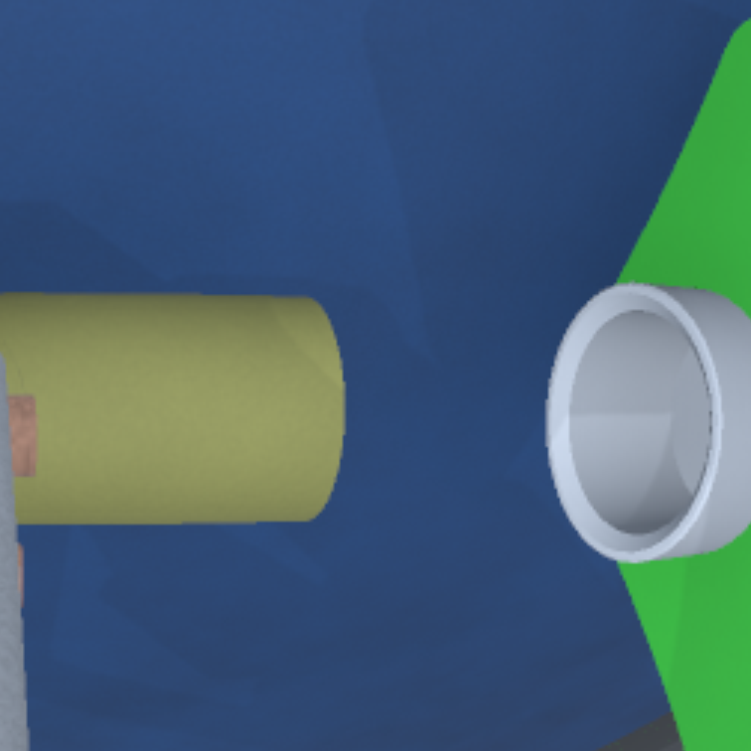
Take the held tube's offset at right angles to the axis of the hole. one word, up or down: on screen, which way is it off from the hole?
up
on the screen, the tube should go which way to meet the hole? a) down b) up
a
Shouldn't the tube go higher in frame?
No
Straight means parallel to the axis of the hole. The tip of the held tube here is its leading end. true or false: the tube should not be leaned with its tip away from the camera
false
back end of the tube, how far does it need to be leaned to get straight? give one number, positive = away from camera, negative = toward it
-2°
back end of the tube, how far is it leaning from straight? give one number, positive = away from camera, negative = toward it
+2°
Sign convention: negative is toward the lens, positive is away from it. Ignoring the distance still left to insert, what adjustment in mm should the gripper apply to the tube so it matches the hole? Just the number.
-7
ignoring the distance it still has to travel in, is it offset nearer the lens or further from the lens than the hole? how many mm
further from the lens, 7 mm
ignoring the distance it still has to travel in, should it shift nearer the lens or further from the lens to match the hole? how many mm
nearer the lens, 7 mm
